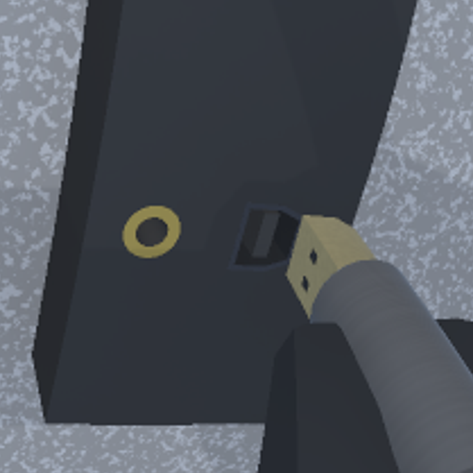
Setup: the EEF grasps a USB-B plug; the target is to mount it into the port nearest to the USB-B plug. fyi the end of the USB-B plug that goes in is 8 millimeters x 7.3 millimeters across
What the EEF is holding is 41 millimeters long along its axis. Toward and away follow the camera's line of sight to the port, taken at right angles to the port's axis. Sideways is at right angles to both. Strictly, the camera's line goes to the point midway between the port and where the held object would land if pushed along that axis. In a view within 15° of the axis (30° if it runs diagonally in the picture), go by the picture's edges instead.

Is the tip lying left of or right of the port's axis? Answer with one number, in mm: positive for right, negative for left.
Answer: 4.8
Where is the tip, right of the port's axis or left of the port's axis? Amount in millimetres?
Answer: 4.8 mm right
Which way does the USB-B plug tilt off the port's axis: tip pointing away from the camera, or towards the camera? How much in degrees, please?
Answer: 5° away
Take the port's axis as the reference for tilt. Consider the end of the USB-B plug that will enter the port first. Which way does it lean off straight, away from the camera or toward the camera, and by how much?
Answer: Away from the camera, 5°
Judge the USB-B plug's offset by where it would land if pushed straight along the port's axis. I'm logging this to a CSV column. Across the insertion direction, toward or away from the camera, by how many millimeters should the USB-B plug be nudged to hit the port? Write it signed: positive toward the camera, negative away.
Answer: -1.6
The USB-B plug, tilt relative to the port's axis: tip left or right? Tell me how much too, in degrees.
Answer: 3° right
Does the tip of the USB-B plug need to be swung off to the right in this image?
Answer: No.
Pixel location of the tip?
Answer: (321, 246)
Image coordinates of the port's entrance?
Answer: (268, 238)
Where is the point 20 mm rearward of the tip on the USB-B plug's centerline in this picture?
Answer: (385, 350)
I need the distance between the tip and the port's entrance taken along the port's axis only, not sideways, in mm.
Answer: 9.2
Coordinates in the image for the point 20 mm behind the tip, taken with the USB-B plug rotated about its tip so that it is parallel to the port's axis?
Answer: (398, 354)
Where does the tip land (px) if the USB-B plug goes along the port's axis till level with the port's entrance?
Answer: (291, 207)
